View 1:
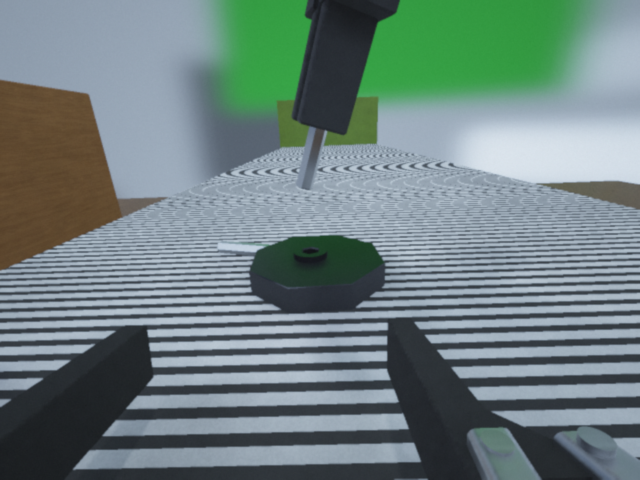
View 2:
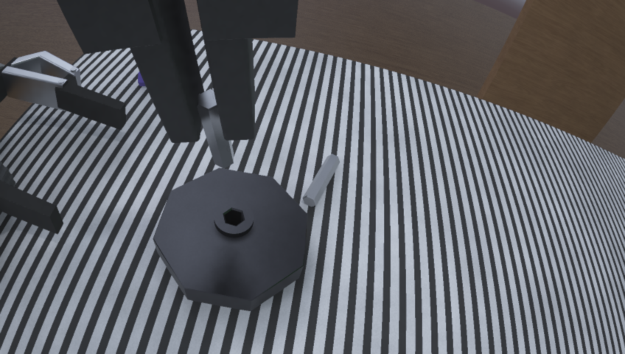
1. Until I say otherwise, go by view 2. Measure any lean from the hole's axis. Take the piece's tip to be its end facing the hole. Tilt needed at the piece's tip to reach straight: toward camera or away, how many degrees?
Toward, 15.8°
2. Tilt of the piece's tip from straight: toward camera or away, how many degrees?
Away, 15.8°
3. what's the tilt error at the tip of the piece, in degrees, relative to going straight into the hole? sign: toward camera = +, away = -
-15.8°
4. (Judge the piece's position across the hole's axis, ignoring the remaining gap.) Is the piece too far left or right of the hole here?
left
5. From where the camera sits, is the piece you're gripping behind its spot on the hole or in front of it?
Behind
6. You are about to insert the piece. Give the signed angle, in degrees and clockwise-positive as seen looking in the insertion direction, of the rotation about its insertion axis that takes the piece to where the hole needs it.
-12.0°
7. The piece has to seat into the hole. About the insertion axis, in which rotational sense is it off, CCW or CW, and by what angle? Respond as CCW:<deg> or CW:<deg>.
CW:12.0
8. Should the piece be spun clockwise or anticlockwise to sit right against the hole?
anticlockwise
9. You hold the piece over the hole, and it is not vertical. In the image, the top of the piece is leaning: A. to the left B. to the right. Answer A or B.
A
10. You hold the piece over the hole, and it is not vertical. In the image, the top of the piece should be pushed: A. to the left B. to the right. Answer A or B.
B
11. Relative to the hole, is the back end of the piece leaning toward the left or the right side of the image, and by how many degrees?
Toward the left side, 7.0 degrees
